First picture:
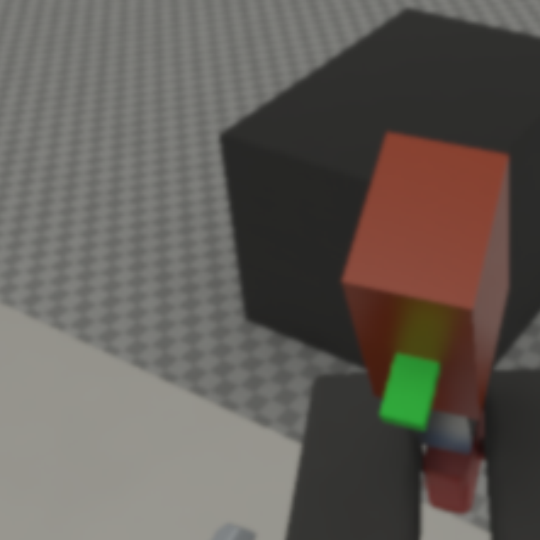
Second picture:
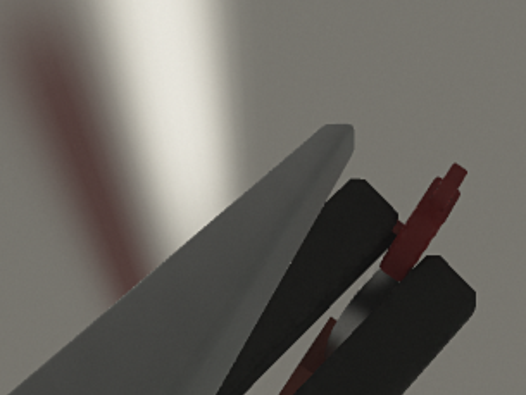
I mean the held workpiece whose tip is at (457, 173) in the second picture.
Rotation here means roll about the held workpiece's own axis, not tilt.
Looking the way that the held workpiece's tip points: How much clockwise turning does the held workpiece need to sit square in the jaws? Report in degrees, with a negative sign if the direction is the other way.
-14
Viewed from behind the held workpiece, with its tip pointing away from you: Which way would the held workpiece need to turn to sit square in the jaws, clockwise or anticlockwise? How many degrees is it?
14° anticlockwise
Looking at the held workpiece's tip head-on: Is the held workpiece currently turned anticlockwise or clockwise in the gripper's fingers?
Anticlockwise
